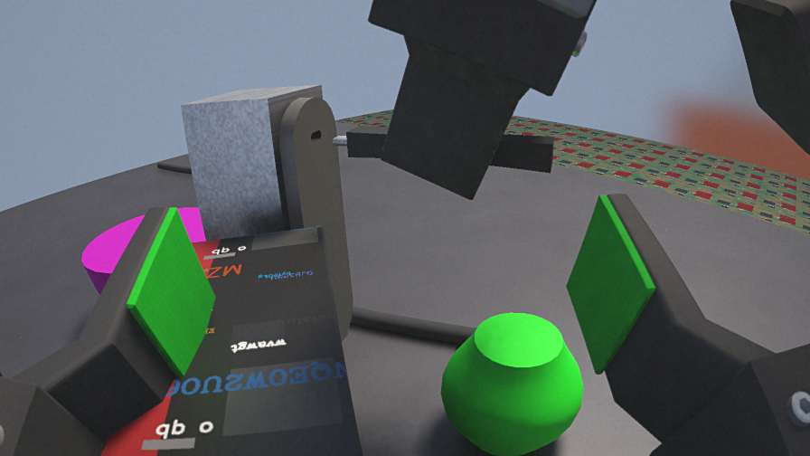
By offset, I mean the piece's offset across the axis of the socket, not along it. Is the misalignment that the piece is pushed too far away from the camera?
No
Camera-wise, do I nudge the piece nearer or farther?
farther
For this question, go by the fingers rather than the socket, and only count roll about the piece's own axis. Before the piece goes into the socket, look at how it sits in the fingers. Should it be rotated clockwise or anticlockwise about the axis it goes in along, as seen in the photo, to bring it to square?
It should be rotated anticlockwise.
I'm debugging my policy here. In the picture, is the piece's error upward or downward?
Downward
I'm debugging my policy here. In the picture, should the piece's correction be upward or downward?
Upward
